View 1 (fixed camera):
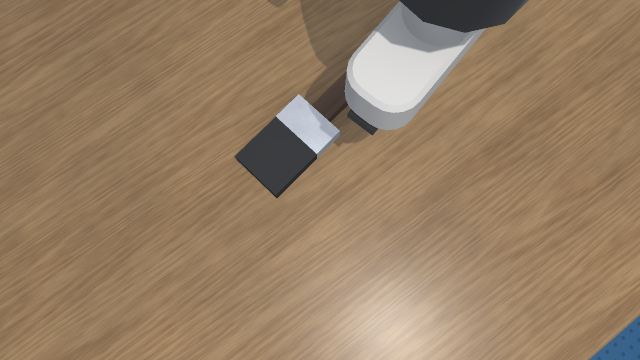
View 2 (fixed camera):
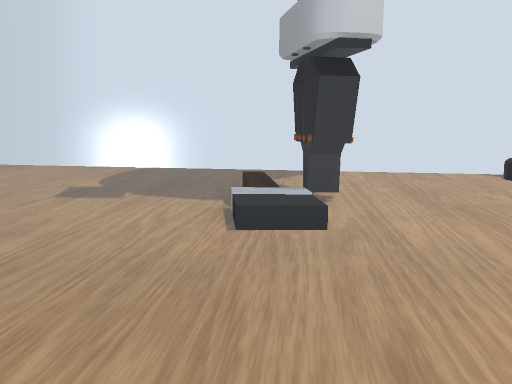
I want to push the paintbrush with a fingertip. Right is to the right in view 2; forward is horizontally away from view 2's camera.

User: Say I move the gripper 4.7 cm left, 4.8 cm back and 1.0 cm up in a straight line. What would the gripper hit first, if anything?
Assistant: The paintbrush
